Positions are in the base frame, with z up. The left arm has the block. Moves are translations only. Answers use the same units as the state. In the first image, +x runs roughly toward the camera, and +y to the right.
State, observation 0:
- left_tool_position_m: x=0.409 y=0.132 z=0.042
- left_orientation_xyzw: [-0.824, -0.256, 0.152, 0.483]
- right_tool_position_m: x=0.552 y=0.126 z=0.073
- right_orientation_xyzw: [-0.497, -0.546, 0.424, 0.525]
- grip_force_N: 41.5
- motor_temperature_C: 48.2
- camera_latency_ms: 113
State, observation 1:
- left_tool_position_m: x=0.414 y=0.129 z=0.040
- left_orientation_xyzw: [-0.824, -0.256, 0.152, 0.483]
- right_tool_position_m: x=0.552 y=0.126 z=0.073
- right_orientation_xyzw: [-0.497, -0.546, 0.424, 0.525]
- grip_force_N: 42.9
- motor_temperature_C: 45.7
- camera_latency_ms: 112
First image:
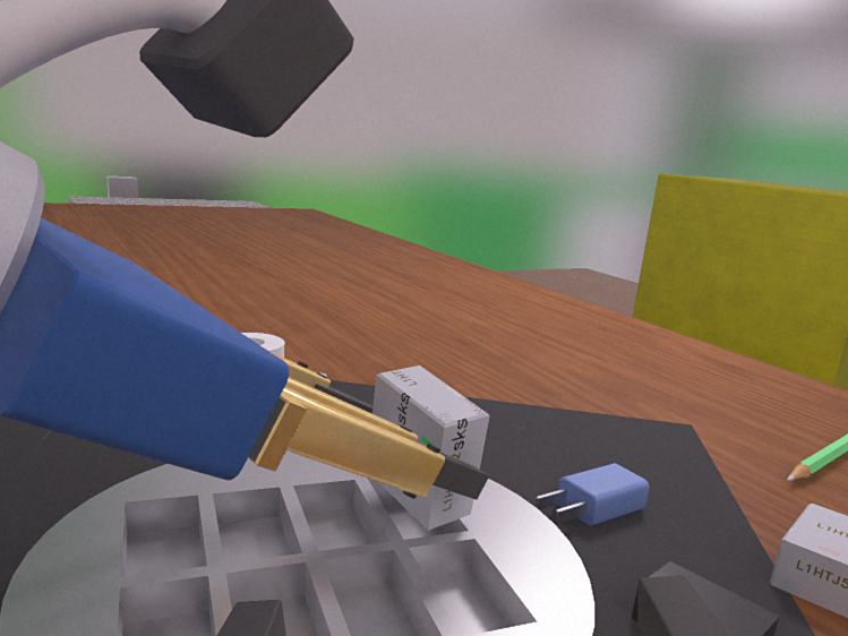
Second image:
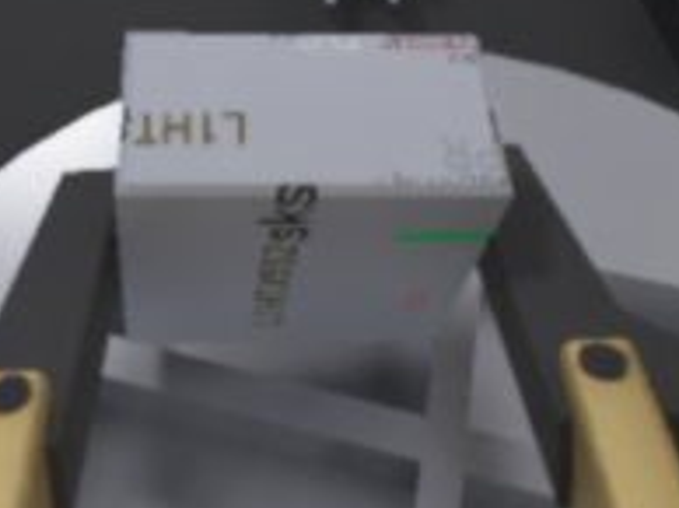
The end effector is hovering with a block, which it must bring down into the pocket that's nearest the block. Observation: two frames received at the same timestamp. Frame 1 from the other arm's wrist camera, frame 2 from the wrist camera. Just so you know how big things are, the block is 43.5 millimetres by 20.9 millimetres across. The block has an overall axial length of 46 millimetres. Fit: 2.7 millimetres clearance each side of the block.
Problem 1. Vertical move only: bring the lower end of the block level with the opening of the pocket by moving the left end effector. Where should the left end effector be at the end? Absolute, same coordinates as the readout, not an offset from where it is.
x=0.414 y=0.129 z=0.035
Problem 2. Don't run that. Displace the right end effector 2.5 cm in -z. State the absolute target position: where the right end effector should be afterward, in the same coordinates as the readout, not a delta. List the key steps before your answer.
Now at x=0.552 y=0.126 z=0.073
Move by x=0.000 y=0.000 z=-0.025
x: 0.552 + 0.000 = 0.552
y: 0.126 + 0.000 = 0.126
z: 0.073 - 0.025 = 0.048
So: x=0.552 y=0.126 z=0.048
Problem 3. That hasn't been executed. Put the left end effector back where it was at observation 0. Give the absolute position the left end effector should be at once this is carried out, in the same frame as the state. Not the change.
x=0.409 y=0.132 z=0.042
